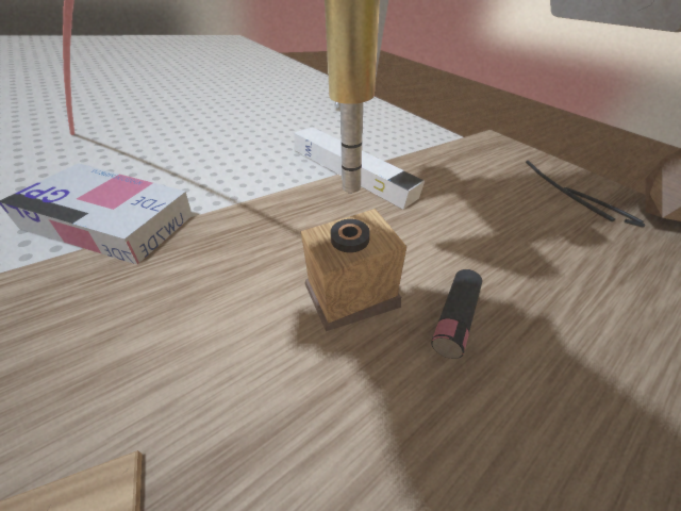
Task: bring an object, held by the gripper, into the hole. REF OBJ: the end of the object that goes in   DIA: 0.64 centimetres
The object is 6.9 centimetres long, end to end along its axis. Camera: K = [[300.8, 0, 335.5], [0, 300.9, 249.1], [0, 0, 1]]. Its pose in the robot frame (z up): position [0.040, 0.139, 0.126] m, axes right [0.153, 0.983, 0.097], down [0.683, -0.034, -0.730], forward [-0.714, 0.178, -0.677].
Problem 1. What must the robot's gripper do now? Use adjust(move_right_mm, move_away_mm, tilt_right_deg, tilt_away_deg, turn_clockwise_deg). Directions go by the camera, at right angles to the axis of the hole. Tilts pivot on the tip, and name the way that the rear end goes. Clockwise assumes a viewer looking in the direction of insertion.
adjust(-0.5, 7.8, 0, 0, 0)

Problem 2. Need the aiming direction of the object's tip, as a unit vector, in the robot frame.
[-0.04, 0.14, -0.99]

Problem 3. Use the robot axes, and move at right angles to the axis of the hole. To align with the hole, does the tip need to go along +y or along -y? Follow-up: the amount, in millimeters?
1 mm +y

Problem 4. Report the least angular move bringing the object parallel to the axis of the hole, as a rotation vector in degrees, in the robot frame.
[0, 0, 0]
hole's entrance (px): [350, 231]
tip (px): [351, 189]
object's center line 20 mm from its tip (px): [351, 131]
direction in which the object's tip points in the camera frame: [0.03, 0.69, 0.72]
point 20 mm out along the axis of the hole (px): [350, 192]
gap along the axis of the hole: 27 mm
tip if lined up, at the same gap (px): [350, 176]
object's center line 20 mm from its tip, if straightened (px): [351, 131]
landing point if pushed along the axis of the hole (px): [351, 245]
